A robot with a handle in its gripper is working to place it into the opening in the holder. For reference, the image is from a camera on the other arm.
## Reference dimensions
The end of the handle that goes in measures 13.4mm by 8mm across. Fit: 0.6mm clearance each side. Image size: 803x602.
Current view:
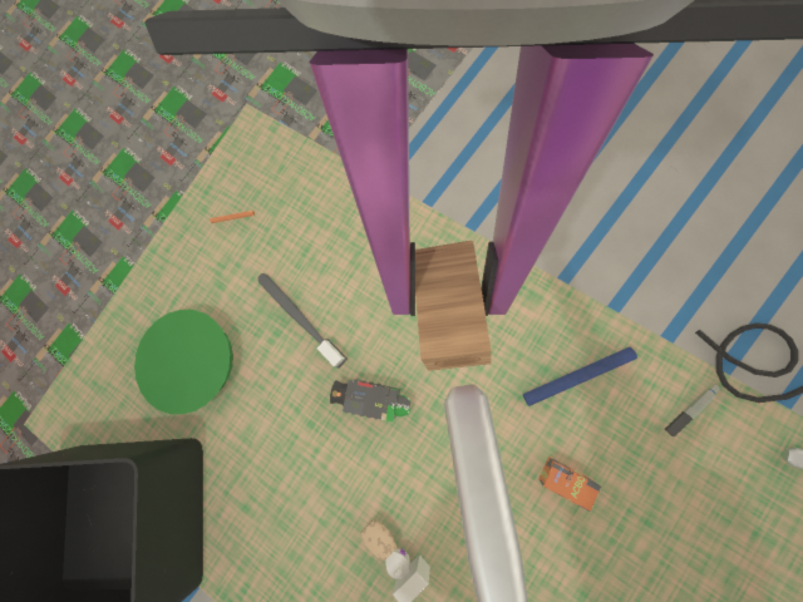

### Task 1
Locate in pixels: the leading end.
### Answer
(463, 387)

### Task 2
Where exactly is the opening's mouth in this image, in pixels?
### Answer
(457, 361)

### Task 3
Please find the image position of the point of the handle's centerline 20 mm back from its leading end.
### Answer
(475, 457)

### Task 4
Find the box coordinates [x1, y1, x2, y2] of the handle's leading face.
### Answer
[450, 384, 476, 390]

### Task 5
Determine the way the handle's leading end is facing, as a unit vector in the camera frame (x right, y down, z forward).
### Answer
[-0.10, -0.87, 0.48]

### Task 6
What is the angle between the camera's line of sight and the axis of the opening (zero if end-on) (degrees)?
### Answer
75.4

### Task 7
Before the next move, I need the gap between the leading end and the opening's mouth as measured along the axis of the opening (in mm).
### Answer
7.7

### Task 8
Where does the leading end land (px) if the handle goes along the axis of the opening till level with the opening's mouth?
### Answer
(460, 363)

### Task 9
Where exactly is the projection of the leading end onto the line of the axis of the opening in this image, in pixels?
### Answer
(460, 386)

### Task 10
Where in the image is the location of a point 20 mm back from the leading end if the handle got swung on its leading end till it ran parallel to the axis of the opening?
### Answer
(471, 457)

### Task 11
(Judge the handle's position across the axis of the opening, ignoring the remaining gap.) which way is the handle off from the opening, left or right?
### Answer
right

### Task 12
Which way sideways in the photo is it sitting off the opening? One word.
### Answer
right

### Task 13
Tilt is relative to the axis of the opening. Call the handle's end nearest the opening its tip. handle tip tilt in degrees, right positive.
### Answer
-3.3

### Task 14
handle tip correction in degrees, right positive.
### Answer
3.3

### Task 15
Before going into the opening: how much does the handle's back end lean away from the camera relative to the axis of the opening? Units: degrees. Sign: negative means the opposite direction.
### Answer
-4.0

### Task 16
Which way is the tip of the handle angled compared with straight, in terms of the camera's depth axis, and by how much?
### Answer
Away from the camera, 4.0°
